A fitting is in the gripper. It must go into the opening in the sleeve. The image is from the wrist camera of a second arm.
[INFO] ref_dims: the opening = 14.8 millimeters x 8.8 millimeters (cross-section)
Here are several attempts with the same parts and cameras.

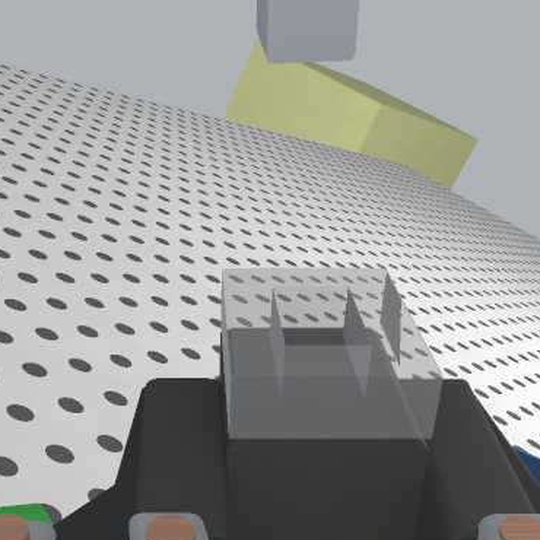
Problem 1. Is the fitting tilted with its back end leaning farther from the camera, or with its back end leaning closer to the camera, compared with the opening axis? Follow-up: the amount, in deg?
Closer, 2°
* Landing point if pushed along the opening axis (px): (284, 300)

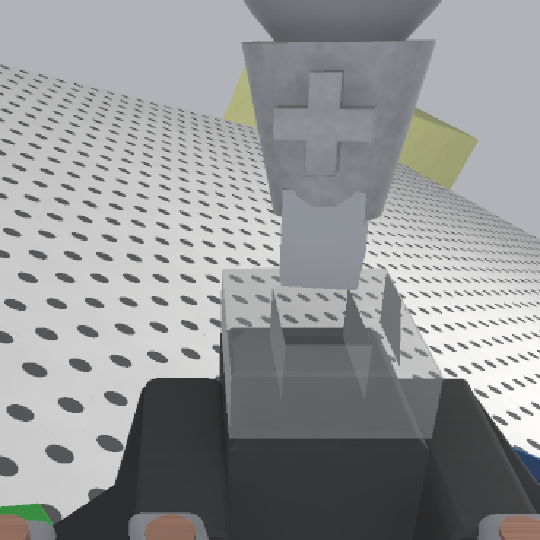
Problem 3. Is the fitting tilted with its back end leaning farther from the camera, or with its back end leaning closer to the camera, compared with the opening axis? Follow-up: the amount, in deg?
Farther, 7°
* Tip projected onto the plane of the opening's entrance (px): (320, 312)

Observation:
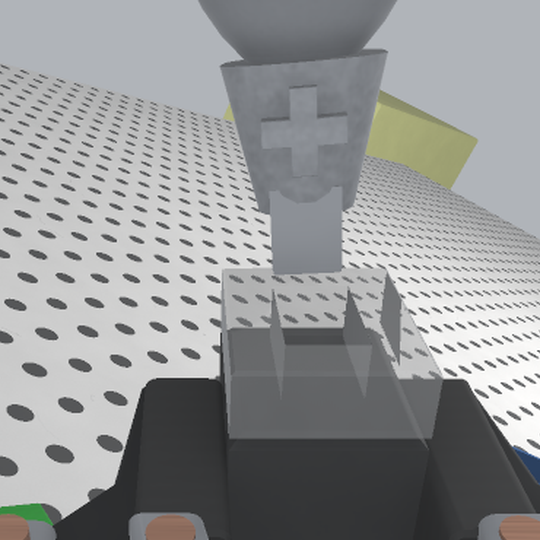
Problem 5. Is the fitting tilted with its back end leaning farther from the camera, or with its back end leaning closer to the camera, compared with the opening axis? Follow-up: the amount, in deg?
Farther, 6°
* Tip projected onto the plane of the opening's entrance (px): (306, 271)

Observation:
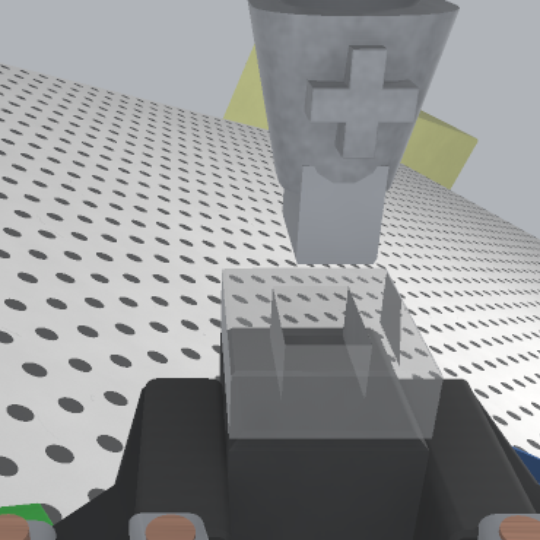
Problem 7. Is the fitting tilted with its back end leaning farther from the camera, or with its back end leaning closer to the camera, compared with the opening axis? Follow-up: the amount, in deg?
0°
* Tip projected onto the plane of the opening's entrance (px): (318, 313)

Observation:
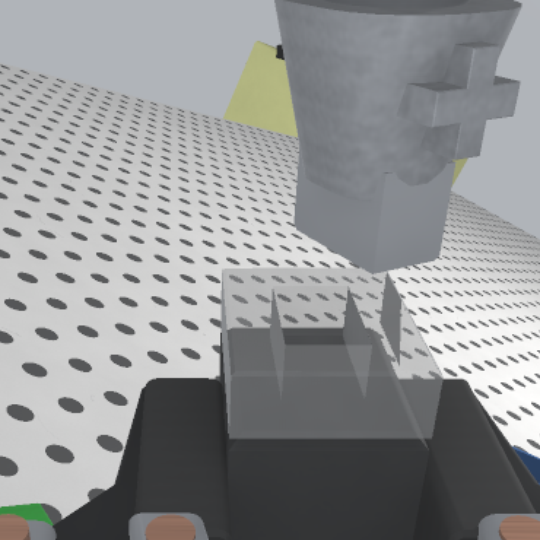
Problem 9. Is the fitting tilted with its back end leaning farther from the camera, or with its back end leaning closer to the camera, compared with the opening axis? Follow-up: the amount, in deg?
0°
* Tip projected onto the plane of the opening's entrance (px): (353, 323)

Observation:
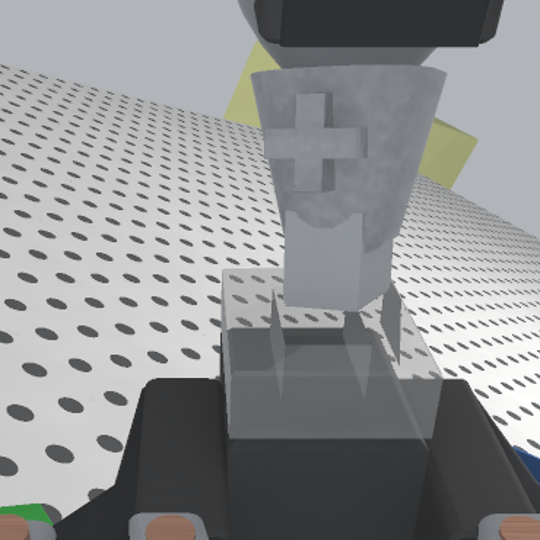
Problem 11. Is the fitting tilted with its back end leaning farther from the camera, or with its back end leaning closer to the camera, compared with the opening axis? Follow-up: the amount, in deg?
Farther, 14°
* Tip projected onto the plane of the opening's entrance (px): (337, 314)

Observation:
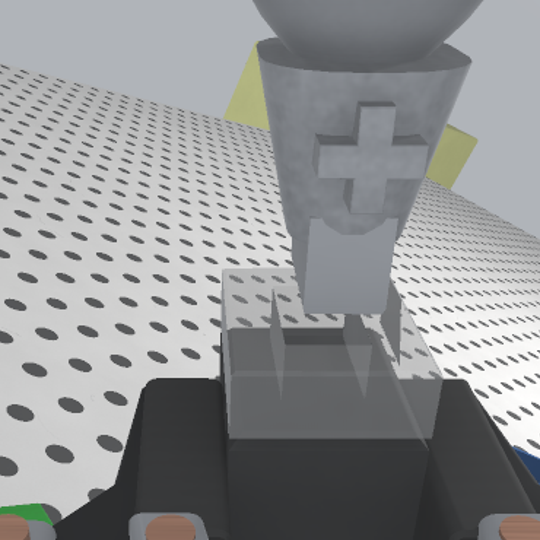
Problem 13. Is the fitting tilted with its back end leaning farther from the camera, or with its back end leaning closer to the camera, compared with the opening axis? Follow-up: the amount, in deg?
0°
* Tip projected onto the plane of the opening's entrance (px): (330, 328)

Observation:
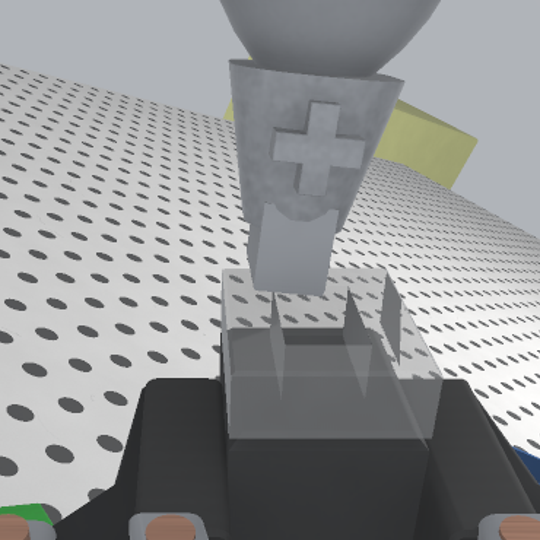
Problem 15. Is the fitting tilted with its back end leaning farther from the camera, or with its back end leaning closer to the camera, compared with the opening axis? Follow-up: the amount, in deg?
Farther, 7°
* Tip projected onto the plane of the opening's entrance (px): (281, 285)
